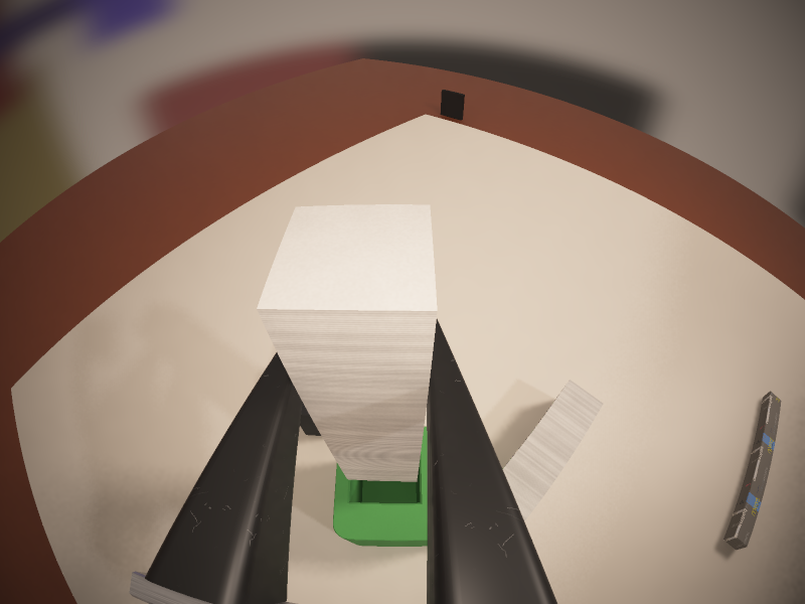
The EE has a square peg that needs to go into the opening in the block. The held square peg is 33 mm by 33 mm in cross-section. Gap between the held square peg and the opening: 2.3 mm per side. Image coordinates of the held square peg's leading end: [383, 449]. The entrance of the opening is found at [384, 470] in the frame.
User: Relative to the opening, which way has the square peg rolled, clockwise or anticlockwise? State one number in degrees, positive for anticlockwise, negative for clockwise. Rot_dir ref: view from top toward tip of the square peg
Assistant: -1

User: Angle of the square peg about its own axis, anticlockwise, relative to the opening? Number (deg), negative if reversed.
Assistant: -1

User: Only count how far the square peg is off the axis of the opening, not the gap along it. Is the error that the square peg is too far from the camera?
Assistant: Yes

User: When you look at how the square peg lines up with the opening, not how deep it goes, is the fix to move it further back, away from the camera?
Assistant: No
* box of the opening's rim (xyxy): [349, 438, 420, 502]
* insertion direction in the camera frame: [0.01, 0.66, 0.75]
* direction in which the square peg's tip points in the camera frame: [0.01, 0.66, 0.75]
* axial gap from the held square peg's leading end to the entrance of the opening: 25 mm
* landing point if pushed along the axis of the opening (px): [385, 462]
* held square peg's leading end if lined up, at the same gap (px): [382, 457]
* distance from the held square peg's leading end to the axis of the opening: 4 mm
